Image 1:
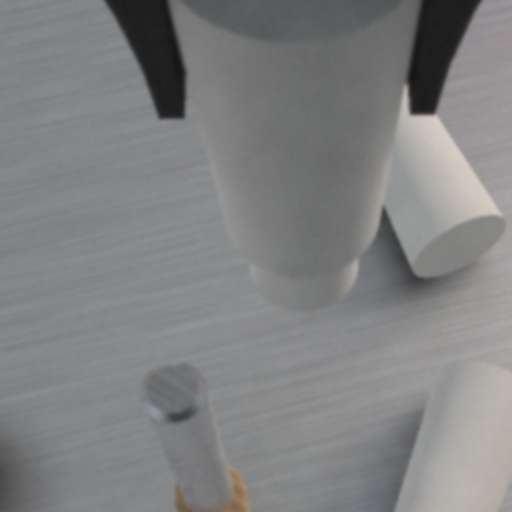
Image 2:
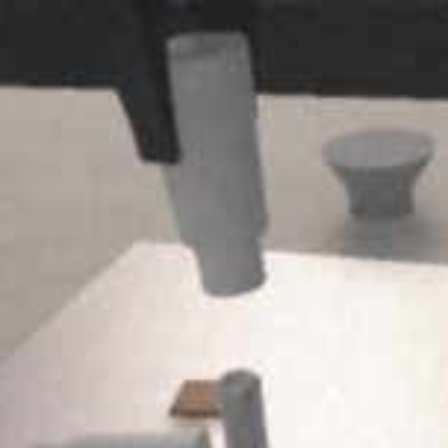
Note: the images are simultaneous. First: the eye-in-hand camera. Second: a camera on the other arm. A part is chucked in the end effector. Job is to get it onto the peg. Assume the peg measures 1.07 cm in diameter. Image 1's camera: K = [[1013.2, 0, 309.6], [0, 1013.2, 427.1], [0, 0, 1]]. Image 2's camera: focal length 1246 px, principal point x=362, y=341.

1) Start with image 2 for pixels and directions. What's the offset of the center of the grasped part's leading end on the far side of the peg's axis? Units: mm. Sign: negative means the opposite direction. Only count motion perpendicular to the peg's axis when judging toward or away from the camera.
26.1
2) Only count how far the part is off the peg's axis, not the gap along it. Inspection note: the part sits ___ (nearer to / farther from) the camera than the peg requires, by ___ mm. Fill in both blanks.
Farther from, 26.1 mm
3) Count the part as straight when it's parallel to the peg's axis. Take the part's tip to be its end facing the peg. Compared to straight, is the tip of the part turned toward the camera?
Yes
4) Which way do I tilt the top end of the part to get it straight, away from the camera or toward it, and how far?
Toward the camera, 3 degrees
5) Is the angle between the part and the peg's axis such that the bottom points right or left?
Right
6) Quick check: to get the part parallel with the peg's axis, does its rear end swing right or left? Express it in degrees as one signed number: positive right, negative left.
4
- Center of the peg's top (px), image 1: x=172, y=388
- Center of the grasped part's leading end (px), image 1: x=303, y=266
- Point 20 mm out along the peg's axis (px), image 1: x=154, y=337
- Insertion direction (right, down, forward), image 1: [0.00, 0.33, 0.94]
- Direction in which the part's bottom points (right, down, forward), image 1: [0.01, 0.41, 0.91]
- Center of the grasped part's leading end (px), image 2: x=235, y=284
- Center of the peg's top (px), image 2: x=238, y=377
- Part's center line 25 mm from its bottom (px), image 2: x=216, y=190
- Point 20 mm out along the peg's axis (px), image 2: x=229, y=301
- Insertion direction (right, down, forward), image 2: [0.06, 0.88, 0.48]
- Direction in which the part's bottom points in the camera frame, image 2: [0.14, 0.89, 0.44]
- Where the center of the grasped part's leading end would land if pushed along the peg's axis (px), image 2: x=240, y=325
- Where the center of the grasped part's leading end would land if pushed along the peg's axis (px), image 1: x=304, y=300
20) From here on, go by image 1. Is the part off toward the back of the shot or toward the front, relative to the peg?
Toward the back
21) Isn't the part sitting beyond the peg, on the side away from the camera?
Yes
